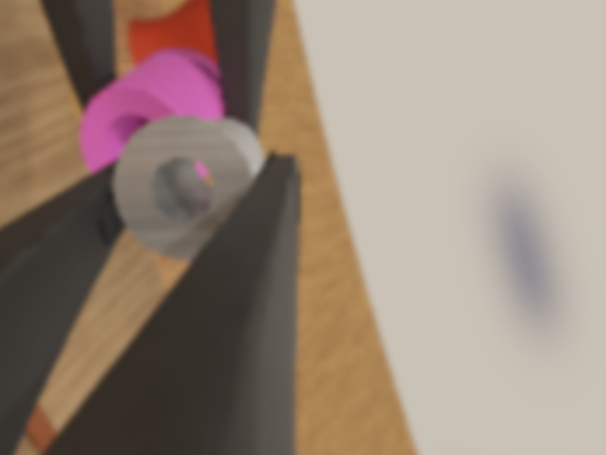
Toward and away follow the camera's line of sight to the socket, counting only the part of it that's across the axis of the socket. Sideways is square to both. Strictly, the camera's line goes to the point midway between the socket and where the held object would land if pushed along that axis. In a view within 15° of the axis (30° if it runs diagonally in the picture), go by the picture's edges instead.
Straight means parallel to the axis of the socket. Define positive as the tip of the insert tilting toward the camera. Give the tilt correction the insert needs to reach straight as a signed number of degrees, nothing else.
19
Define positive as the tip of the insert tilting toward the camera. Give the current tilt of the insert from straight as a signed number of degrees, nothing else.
-19
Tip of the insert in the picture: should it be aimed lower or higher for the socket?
higher
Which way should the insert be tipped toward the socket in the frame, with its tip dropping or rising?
rising
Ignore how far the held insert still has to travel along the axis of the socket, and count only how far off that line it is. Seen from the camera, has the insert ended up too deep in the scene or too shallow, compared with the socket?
Too shallow
